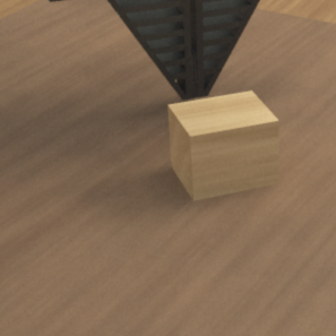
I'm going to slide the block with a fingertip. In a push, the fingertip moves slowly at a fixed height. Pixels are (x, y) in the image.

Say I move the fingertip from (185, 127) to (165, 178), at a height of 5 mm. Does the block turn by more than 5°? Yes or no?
Yes
